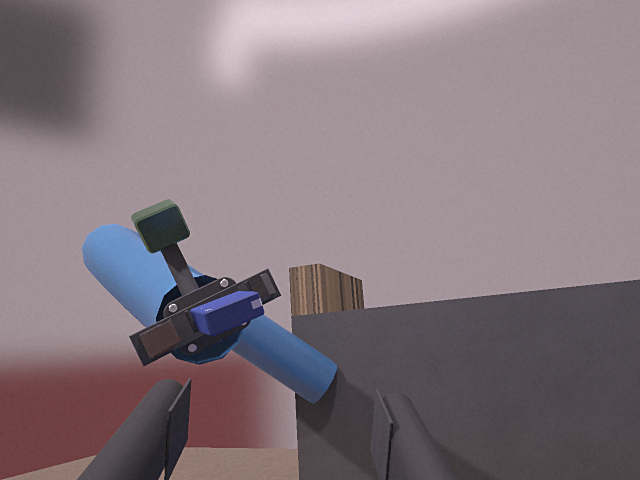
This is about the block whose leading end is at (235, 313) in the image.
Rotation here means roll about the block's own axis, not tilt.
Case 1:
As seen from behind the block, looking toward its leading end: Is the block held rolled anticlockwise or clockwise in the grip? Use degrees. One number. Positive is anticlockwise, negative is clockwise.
+6.8
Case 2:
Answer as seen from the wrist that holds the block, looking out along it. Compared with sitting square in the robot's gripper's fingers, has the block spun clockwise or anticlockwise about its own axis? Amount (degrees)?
anticlockwise, 6.8°
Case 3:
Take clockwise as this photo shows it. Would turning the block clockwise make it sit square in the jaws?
no
